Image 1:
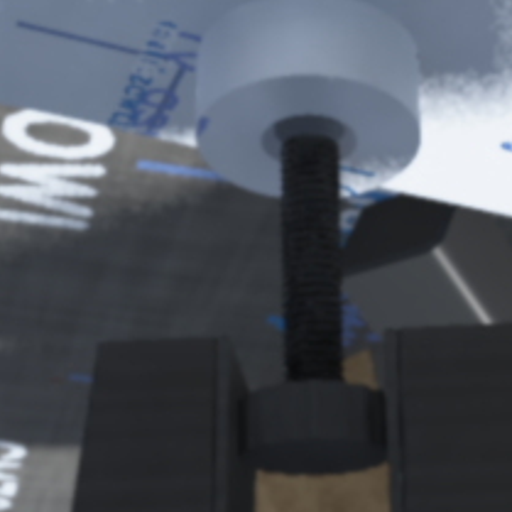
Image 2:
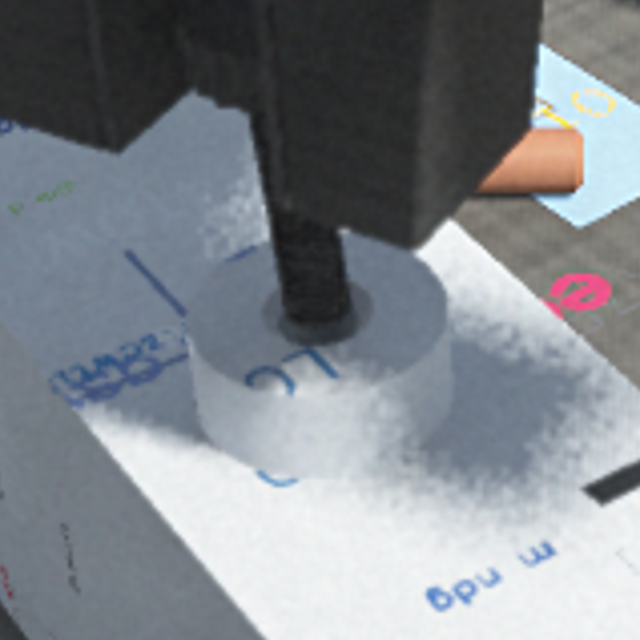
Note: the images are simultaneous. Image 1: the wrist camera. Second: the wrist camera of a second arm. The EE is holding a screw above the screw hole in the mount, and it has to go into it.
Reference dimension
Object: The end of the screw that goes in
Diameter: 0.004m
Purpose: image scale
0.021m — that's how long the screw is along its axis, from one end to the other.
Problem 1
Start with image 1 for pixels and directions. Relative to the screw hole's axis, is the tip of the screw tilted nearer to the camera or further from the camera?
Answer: nearer
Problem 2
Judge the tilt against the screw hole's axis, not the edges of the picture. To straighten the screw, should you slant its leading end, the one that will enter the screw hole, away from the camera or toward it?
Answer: away
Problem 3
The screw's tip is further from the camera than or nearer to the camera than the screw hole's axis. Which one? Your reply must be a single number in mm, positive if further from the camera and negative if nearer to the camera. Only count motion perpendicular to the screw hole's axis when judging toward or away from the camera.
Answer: 0
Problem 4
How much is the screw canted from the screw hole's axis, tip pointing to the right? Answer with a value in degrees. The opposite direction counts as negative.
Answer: 0
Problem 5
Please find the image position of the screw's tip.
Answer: (310, 146)
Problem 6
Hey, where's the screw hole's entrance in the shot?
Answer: (309, 141)
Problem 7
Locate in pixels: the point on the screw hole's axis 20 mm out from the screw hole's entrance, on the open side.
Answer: (311, 423)
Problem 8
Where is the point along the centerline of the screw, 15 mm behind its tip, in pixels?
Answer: (313, 361)
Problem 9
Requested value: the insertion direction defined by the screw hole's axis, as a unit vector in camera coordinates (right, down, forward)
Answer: [-0.03, -0.92, 0.39]
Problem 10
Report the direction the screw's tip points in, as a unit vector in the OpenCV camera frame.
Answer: [-0.04, -0.95, 0.30]
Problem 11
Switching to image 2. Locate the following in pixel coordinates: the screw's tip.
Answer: (317, 307)
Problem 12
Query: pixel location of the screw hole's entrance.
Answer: (317, 310)
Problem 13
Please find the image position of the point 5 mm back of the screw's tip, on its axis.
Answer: (307, 241)
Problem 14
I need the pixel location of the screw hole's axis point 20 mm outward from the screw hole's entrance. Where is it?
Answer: (291, 7)
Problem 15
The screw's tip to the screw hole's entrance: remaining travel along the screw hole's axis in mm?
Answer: 0 mm
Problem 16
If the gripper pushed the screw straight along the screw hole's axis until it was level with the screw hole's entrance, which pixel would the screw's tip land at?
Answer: (318, 311)
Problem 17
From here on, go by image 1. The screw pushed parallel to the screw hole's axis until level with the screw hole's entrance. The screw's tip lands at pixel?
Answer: (310, 142)
